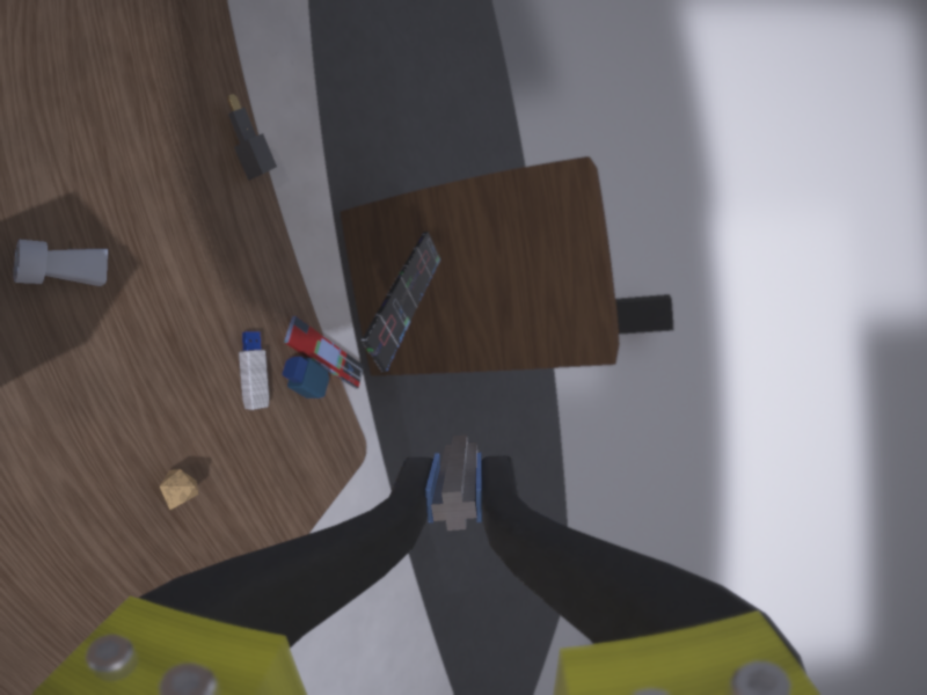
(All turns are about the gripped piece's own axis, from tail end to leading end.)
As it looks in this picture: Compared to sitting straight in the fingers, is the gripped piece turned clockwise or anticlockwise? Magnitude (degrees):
5 degrees anticlockwise
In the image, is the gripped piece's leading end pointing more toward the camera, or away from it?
Away
